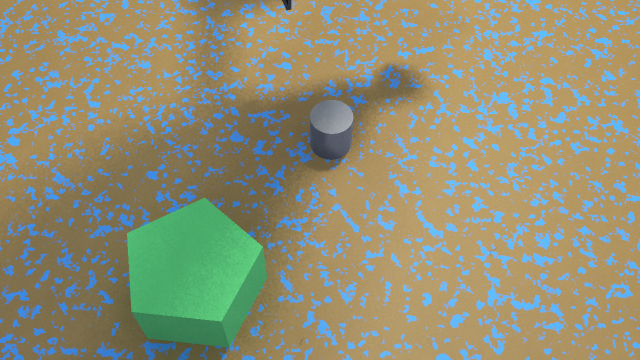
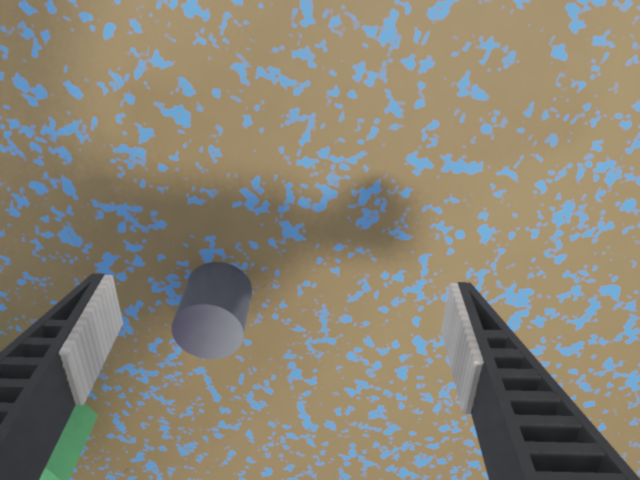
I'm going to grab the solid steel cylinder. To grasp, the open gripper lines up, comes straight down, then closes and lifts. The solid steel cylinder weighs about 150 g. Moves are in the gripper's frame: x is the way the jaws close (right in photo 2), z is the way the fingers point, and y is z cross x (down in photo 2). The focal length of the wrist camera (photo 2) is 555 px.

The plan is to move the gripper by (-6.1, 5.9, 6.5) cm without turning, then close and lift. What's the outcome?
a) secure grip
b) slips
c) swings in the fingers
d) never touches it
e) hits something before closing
a
